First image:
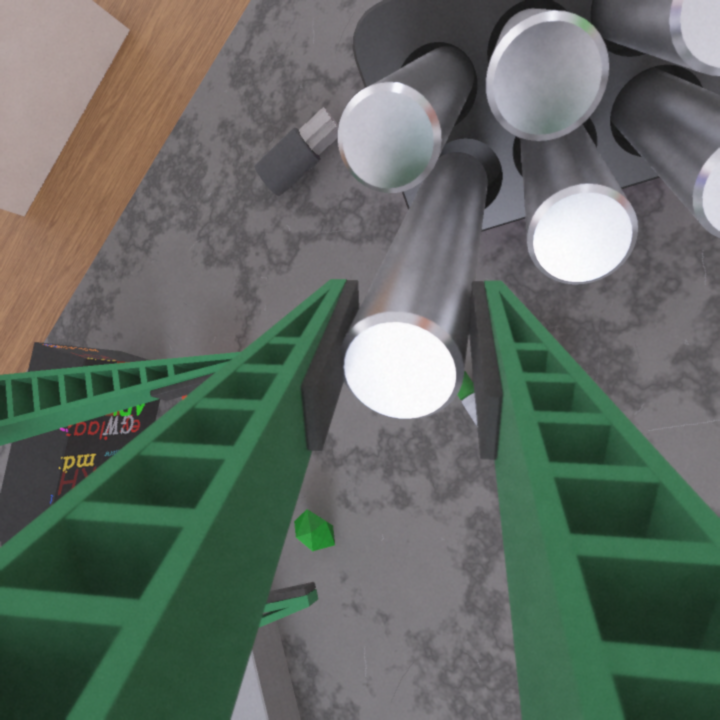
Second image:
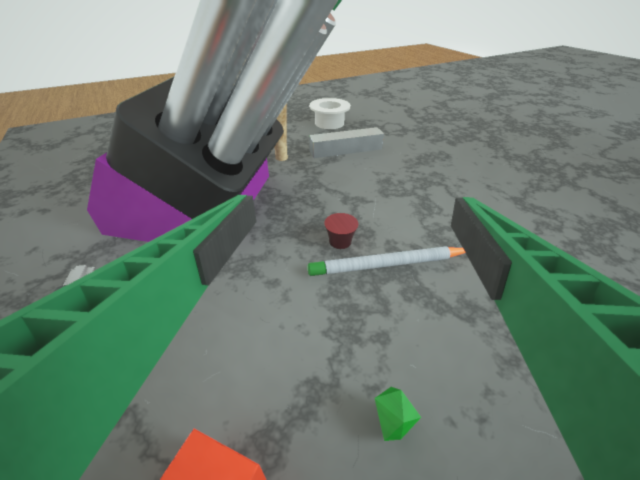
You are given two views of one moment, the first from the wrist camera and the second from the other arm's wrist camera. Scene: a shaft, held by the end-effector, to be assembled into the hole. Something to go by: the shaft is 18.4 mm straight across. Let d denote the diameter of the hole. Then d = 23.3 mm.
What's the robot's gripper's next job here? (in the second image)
It's lined up and straight, so slide it straight in.
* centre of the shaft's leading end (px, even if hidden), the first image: [456, 183]
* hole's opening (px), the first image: [463, 178]
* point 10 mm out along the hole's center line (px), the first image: [461, 187]
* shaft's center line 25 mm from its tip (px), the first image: [448, 207]
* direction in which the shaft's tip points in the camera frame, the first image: [0.22, -0.51, 0.83]
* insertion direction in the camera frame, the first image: [0.22, -0.51, 0.83]
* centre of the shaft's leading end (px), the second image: [224, 152]
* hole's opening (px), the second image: [223, 158]
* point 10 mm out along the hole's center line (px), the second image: [230, 146]
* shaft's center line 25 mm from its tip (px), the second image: [244, 116]
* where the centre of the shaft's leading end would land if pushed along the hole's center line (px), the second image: [220, 159]
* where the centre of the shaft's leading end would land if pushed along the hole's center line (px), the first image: [457, 178]
